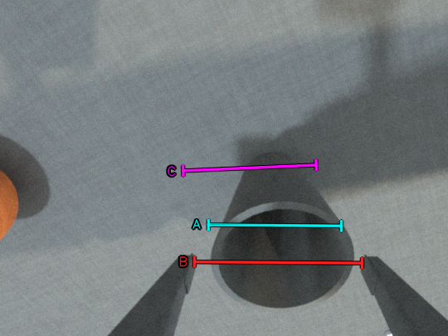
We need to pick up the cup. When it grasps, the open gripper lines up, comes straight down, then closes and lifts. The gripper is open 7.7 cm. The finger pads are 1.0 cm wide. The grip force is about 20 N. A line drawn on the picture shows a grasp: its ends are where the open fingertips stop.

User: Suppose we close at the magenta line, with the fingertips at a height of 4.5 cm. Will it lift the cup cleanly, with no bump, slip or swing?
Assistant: No
